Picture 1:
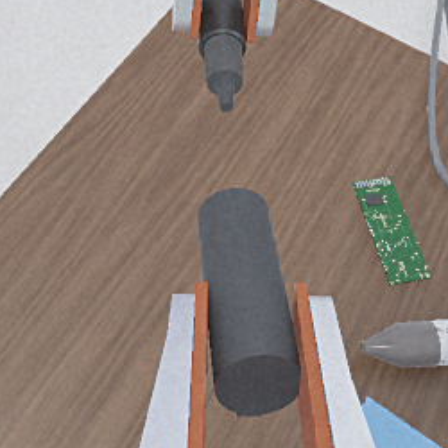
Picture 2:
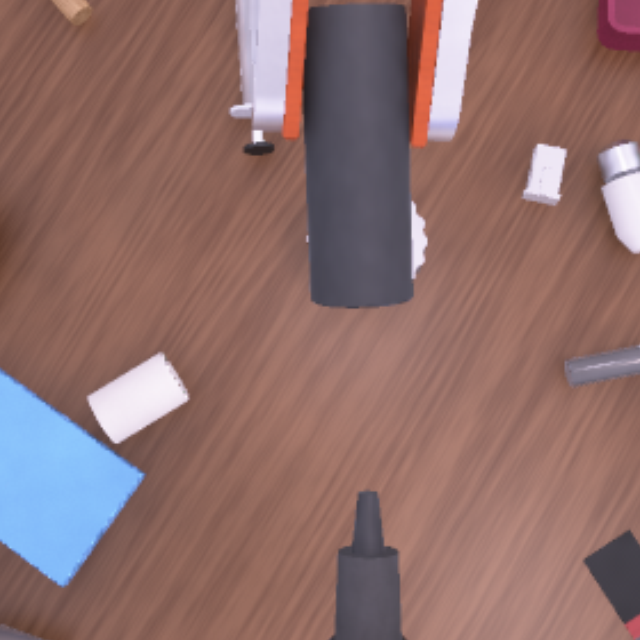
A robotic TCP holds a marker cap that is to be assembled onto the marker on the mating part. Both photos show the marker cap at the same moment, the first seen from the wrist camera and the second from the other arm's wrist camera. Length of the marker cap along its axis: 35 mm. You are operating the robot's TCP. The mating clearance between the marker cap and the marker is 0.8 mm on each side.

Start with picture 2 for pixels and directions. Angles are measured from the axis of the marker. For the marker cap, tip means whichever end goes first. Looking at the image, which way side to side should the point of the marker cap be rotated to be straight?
Left

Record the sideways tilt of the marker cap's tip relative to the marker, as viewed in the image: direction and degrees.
Right, 2°

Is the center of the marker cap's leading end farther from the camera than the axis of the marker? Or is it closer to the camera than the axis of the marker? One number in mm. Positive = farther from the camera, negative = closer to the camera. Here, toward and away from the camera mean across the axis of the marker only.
3.5

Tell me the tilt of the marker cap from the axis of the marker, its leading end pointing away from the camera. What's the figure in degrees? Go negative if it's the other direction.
9
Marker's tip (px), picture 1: (226, 107)
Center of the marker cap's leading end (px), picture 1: (233, 214)
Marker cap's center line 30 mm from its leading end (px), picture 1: (254, 356)
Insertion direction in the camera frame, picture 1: [-0.04, -0.62, 0.78]
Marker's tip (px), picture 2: (368, 492)
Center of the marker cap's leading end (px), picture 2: (362, 299)
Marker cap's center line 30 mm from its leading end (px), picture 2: (354, 51)
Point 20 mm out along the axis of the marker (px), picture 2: (367, 325)
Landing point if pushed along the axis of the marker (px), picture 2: (362, 487)
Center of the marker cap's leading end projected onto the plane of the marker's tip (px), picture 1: (227, 120)
